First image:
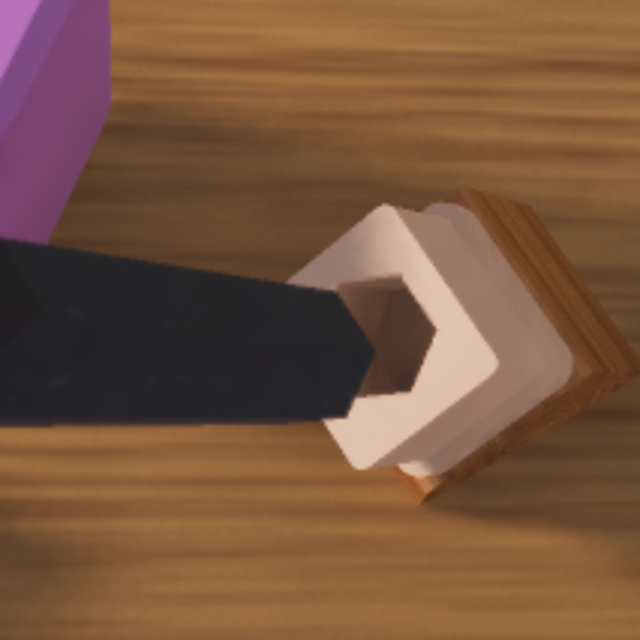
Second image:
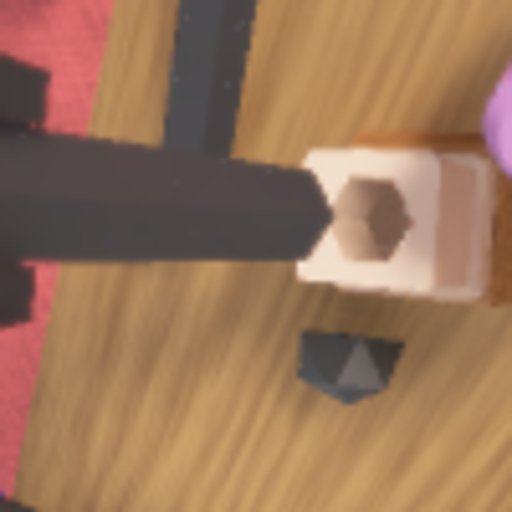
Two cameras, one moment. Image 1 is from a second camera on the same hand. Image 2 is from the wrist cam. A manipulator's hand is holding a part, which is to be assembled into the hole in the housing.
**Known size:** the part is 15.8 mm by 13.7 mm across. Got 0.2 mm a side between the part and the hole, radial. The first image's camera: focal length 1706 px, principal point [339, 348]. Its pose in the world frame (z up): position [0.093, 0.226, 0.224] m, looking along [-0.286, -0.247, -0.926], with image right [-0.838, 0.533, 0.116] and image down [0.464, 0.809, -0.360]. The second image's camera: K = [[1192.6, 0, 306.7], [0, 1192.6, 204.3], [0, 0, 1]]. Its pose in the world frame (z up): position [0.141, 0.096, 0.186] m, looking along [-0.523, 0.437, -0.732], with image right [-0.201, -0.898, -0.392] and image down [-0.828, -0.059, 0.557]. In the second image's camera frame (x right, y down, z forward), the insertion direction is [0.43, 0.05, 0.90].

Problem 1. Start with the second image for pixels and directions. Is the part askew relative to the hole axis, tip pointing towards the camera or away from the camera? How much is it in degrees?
1 deg away
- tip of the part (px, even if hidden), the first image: [312, 358]
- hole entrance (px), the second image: [367, 219]
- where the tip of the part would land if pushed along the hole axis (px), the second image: [348, 219]
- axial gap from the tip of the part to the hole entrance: 22 mm
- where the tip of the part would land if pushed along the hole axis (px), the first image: [389, 359]
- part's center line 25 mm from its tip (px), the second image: [212, 208]
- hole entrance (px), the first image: [372, 337]
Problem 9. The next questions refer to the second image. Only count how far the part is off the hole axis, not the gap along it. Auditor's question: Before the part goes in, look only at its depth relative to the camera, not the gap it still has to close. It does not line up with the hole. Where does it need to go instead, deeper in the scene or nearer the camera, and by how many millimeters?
Nearer the camera, 3 mm
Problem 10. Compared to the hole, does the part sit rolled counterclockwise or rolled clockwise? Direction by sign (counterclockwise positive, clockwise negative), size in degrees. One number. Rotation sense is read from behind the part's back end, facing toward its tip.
0
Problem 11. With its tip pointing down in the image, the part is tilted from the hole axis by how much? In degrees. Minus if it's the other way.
-1
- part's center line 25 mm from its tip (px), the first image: [199, 350]
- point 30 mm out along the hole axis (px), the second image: [288, 211]
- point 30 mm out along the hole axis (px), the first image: [261, 332]
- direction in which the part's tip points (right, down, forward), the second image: [0.41, 0.04, 0.91]
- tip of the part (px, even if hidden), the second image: [291, 213]
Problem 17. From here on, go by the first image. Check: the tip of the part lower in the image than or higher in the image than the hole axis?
lower
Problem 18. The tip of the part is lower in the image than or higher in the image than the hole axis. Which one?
lower
